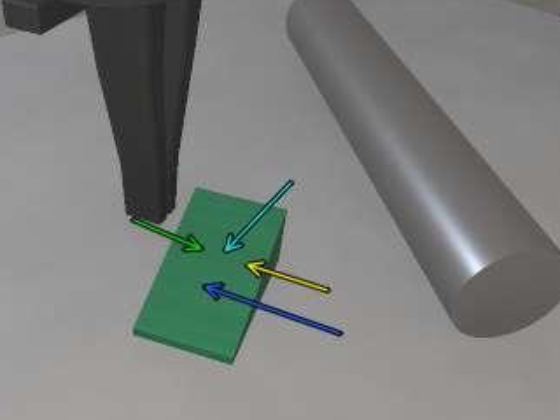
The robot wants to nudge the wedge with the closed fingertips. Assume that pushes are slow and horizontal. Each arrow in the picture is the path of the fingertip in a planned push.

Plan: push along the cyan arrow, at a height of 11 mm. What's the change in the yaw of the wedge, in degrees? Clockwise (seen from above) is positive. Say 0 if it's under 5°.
0
